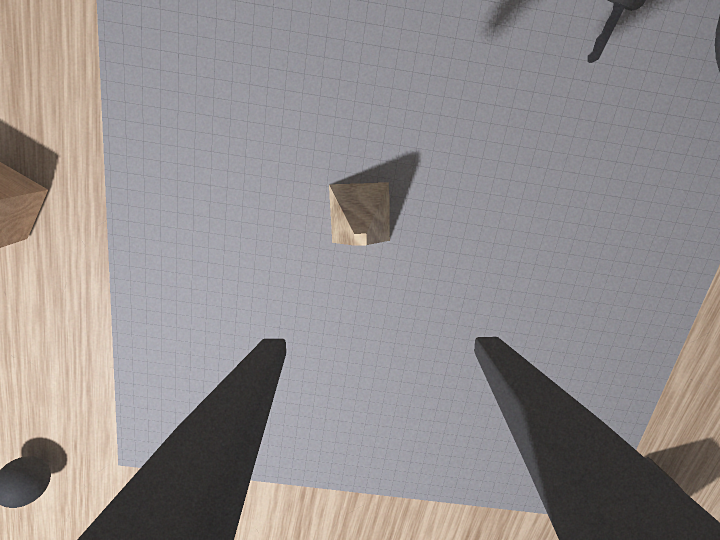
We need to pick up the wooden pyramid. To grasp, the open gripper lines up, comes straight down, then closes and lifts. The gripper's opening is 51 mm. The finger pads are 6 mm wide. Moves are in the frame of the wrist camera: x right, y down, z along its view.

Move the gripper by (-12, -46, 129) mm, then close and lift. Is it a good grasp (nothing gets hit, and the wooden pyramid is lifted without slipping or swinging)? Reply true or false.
true

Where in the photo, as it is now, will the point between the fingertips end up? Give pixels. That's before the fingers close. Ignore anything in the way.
(348, 226)

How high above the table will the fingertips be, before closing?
50 mm

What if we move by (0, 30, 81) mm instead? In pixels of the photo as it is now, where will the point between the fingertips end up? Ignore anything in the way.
(371, 378)
